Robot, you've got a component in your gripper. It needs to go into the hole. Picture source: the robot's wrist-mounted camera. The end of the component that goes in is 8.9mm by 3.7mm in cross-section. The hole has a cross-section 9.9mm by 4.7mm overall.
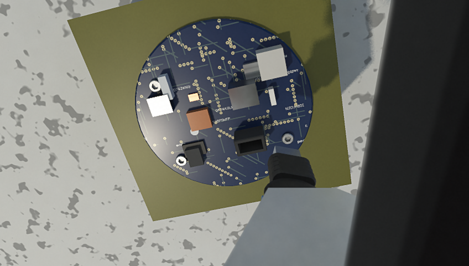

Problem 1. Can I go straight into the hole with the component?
Not yet. Roll the component 24.4 deg anticlockwise, as seen from its back end. Move the component 13 mm to the left and 4 mm away from the viewer. Then guide it straight in.

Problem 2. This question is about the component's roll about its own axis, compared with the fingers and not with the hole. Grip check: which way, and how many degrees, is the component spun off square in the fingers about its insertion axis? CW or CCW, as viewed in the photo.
CW 11.1°

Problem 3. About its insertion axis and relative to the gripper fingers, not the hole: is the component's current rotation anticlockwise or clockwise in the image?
clockwise
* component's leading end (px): (285, 151)
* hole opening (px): (250, 146)
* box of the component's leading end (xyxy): [273, 145, 298, 158]
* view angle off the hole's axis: 27.2 deg
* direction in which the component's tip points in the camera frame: [0.02, -0.41, 0.91]
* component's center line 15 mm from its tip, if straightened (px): (291, 174)
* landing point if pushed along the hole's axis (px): (280, 132)
